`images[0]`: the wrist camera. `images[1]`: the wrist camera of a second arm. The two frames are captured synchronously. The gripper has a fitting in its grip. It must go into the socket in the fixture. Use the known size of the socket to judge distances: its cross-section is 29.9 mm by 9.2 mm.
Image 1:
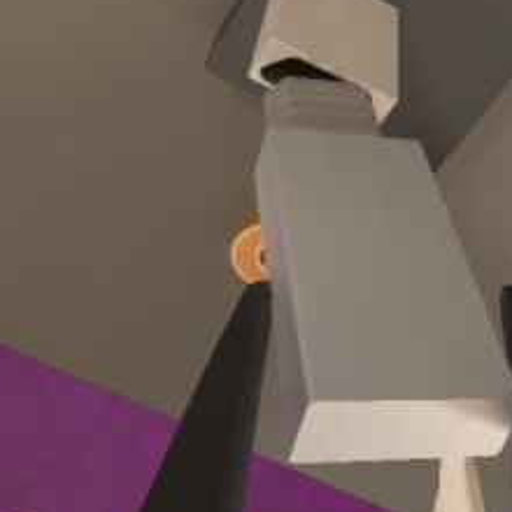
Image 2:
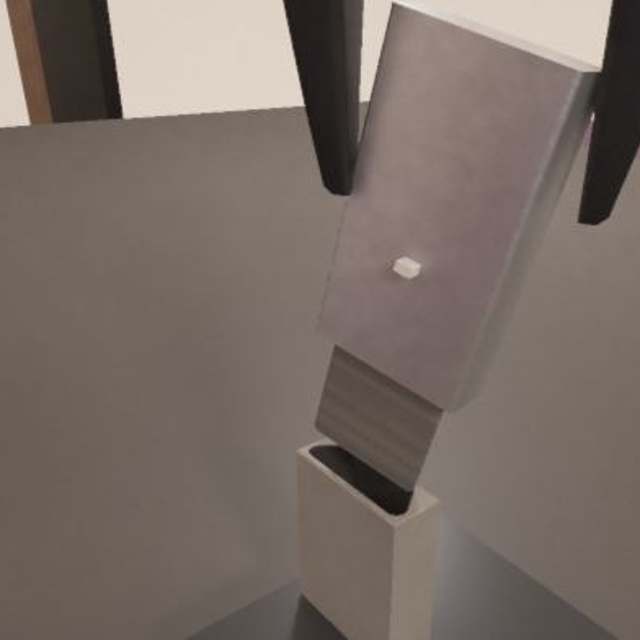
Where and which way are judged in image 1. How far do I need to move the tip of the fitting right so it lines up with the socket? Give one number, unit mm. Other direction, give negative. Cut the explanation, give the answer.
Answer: 0.4
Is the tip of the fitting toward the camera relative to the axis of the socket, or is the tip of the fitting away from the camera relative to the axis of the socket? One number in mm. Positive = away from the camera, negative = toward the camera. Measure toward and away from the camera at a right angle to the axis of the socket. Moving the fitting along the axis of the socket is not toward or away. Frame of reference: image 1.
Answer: -2.2
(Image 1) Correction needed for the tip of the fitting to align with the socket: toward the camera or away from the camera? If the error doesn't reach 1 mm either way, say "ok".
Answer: Away
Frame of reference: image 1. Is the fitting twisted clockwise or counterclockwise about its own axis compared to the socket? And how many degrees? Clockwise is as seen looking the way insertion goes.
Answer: Counterclockwise, 15.0°
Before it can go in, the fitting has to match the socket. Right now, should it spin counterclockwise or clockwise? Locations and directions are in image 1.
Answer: clockwise
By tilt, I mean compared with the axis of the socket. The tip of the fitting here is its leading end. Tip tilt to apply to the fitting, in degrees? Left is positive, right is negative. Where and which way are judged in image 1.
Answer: -13.5°
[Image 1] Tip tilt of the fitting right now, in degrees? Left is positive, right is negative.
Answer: +13.5°
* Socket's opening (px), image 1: (322, 89)
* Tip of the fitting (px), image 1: (321, 90)
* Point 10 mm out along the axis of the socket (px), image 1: (319, 116)
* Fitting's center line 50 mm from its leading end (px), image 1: (363, 253)
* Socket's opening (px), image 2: (365, 473)
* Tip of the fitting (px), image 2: (368, 454)
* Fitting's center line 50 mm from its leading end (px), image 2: (435, 240)
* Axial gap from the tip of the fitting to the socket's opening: 3.4 mm
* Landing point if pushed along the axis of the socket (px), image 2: (368, 467)
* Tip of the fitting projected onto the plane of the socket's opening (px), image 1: (322, 81)
